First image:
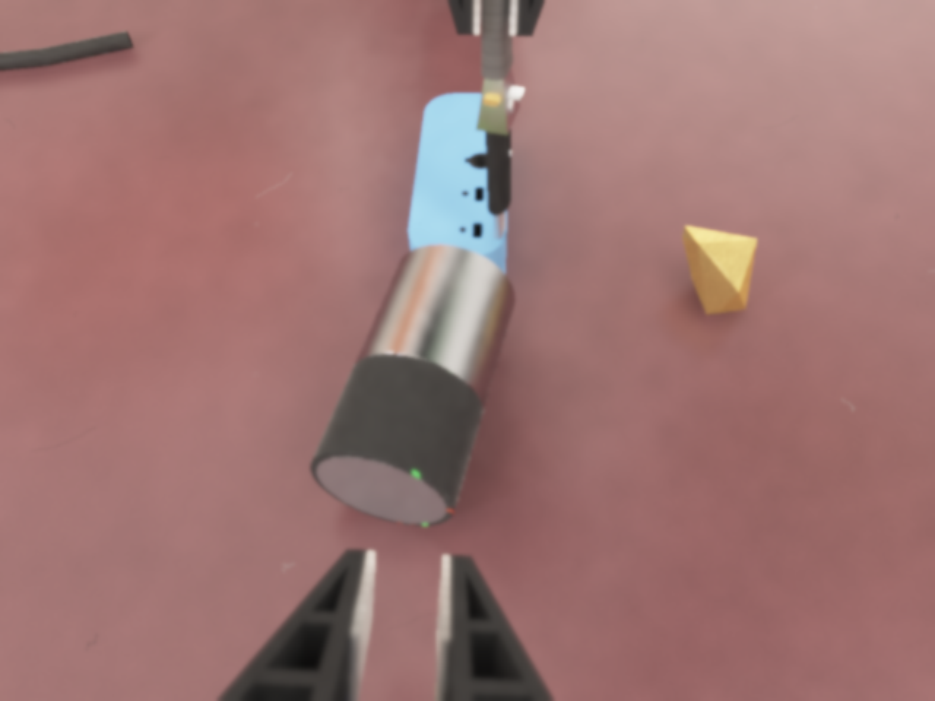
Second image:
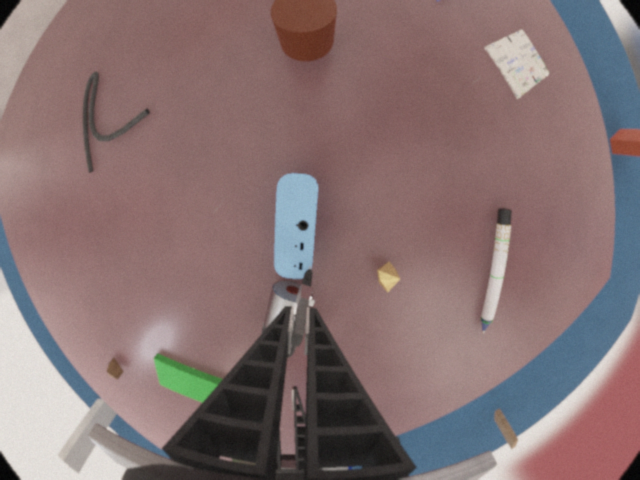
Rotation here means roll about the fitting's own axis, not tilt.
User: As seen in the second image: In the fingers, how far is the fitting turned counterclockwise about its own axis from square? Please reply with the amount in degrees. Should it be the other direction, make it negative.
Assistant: -14.6
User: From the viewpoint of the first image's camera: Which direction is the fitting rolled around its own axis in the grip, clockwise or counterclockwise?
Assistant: clockwise
